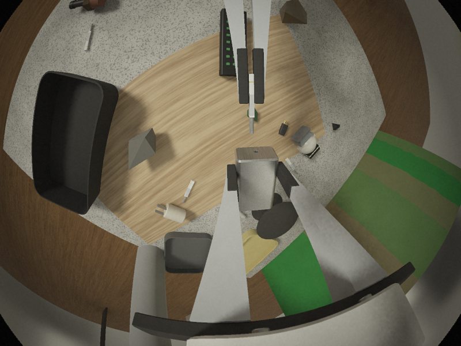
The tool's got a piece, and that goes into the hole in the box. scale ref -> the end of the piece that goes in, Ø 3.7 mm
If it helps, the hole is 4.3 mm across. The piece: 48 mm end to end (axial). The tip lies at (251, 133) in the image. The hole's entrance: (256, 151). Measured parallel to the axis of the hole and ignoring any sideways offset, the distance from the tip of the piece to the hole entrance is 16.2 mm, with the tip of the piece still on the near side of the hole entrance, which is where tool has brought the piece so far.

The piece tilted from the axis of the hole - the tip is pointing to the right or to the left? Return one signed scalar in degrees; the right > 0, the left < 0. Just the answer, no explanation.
0
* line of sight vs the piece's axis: 69°
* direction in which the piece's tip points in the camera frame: [0.05, 0.82, 0.56]
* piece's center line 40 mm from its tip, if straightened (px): (250, 84)
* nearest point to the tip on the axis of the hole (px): (256, 133)
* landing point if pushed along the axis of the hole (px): (251, 150)
